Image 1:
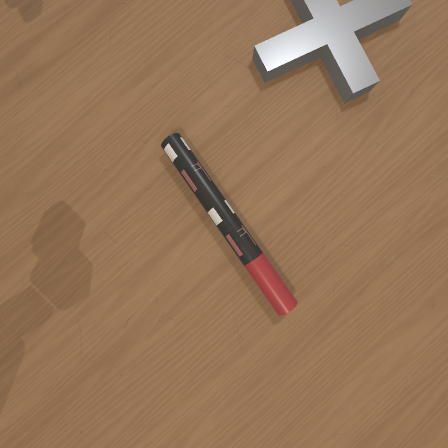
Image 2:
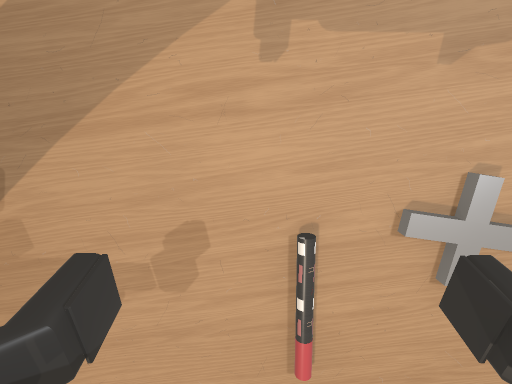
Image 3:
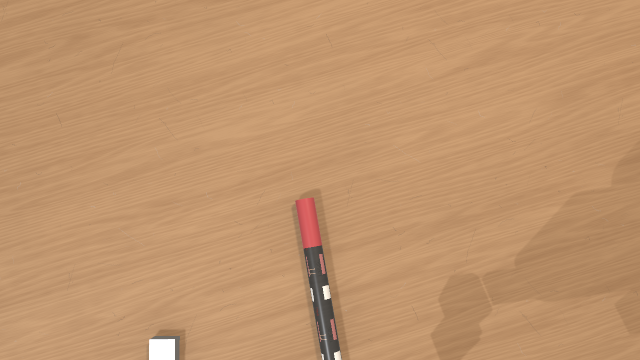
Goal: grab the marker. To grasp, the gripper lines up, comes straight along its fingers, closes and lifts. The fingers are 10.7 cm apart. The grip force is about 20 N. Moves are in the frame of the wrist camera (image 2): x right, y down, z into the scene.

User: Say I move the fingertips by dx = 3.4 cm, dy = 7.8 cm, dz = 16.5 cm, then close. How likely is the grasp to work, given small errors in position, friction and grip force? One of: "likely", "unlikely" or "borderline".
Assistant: likely

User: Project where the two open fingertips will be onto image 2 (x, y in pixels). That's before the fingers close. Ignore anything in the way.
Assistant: (243, 309) and (362, 310)

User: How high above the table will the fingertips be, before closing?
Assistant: 1.0 cm
